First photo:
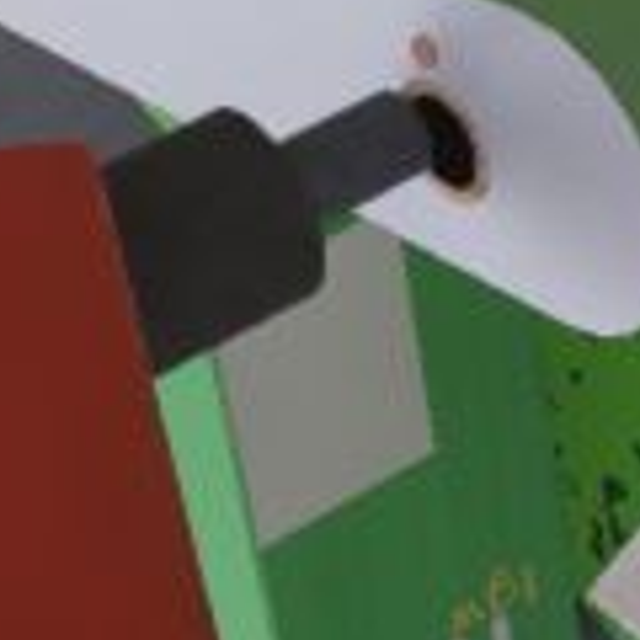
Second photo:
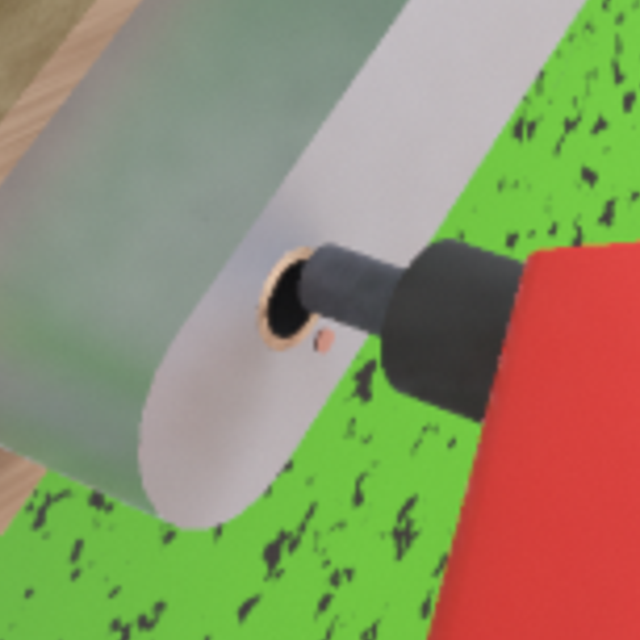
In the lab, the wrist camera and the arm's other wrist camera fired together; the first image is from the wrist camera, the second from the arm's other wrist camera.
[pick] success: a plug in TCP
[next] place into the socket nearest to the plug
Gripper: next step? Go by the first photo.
Move the plug 1.6 mm down in the image and 2.0 mm towards the camera. Then push it straight in.
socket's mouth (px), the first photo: (442, 141)
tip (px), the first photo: (413, 126)
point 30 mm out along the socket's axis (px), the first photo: (6, 366)
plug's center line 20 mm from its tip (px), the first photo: (131, 270)
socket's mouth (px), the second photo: (293, 299)
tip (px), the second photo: (313, 274)
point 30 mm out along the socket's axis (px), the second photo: (631, 423)
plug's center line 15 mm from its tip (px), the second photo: (474, 333)
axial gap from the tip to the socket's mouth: 0.1 mm
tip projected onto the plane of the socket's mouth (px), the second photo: (312, 274)
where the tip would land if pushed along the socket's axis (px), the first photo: (415, 125)
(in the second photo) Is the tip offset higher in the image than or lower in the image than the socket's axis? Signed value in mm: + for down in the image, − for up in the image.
-2.3
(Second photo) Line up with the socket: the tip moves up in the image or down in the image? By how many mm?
down, 2.3 mm
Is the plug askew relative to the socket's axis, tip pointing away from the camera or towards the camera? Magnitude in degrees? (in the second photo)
0°
